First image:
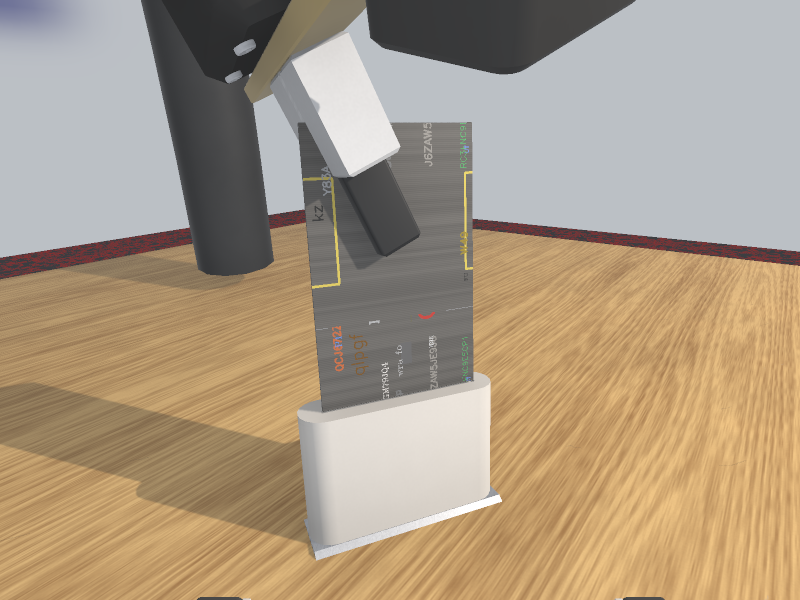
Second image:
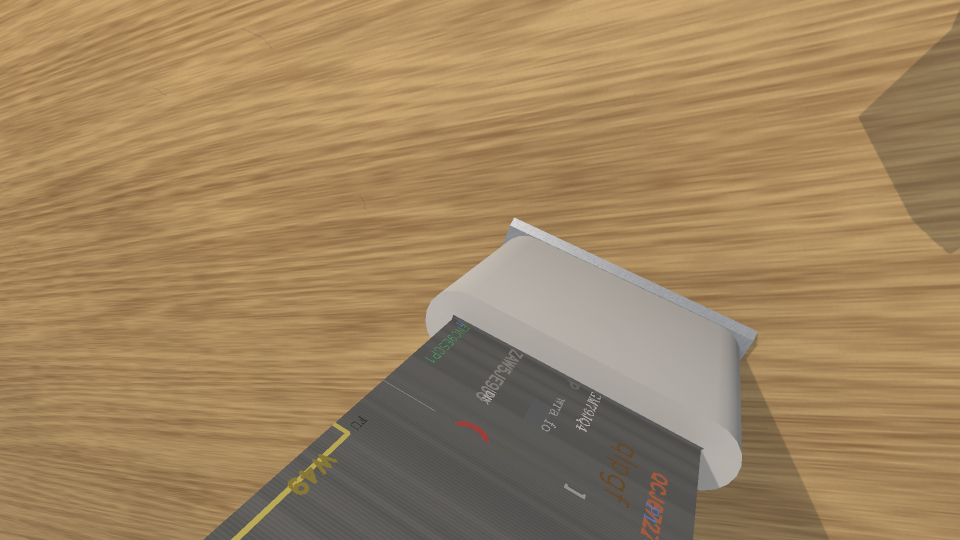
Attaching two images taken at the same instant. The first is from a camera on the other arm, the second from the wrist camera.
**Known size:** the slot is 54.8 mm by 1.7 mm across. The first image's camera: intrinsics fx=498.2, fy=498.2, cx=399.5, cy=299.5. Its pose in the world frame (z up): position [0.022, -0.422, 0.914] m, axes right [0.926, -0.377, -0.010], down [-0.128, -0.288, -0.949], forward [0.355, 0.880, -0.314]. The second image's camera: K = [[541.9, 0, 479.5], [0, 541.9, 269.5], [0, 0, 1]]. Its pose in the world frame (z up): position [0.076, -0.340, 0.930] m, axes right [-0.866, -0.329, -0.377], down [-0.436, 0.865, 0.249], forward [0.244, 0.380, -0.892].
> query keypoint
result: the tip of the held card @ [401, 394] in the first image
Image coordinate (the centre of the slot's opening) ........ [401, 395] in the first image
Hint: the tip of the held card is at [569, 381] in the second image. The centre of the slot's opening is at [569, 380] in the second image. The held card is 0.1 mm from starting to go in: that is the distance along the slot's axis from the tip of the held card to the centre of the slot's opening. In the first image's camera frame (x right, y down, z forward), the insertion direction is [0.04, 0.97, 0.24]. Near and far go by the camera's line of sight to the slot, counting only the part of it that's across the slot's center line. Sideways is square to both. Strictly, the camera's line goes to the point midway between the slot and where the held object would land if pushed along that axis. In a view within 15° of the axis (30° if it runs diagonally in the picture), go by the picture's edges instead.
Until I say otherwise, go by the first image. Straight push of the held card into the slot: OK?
Yes. It's lined up and straight, so guide it straight in.
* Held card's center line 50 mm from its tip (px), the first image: [395, 245]
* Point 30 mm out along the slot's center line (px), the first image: [398, 308]
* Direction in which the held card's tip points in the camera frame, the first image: [0.04, 0.97, 0.24]
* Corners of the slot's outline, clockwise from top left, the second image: [455, 316], [700, 446], [696, 453], [453, 322]
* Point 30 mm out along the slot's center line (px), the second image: [517, 477]
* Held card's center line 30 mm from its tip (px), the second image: [517, 478]
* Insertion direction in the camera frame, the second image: [0.40, -0.32, 0.86]
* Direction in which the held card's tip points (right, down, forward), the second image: [0.40, -0.32, 0.86]
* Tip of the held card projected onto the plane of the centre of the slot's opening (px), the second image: [569, 380]
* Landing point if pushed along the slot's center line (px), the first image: [401, 395]
